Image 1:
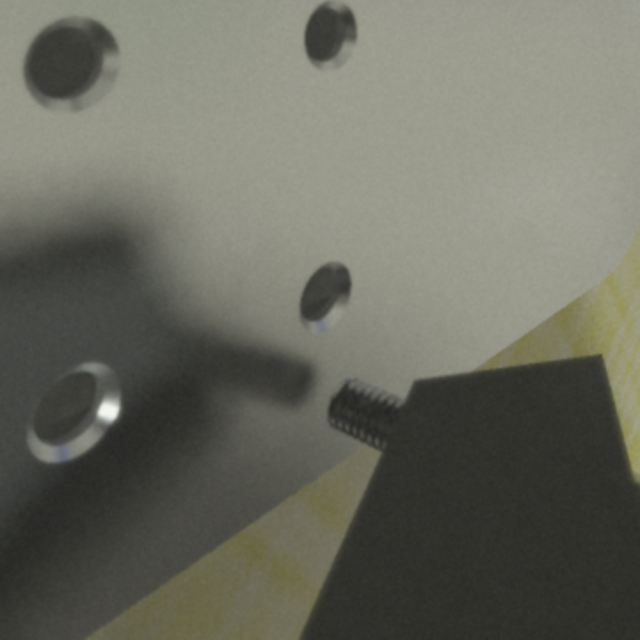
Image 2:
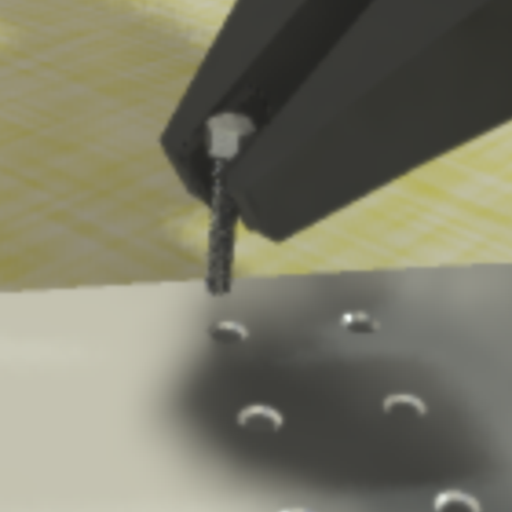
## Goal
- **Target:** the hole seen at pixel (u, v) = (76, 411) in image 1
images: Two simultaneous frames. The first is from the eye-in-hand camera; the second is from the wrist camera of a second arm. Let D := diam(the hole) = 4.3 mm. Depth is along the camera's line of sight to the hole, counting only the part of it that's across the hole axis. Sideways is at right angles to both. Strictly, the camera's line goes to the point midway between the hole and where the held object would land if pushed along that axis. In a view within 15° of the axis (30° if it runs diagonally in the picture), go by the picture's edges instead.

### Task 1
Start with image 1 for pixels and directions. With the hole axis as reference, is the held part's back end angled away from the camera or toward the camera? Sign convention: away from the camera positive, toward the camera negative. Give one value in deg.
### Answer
-2
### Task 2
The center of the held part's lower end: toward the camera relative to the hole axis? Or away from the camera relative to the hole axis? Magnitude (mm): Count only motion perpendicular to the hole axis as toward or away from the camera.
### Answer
Away, 19.9 mm
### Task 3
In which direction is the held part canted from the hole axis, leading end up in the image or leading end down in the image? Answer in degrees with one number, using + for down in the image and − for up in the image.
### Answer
1
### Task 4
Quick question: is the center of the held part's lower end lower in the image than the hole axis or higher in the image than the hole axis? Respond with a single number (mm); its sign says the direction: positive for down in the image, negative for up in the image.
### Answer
-8.0
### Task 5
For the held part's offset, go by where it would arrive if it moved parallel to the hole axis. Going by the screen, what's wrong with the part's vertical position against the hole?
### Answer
It's high
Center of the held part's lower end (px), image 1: (344, 402)
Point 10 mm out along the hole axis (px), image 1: (176, 478)
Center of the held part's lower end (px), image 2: (217, 290)
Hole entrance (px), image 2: (360, 323)
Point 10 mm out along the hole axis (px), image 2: (367, 264)
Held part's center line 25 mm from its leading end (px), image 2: (230, 137)
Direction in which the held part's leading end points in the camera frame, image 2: [-0.09, 0.81, 0.58]
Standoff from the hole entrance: 2.3 mm
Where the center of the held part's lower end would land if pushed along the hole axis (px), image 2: (216, 303)
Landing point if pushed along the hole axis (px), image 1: (323, 392)
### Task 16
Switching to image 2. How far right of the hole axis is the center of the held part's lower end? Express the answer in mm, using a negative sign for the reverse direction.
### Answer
-21.4
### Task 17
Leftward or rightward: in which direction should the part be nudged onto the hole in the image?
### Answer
Rightward
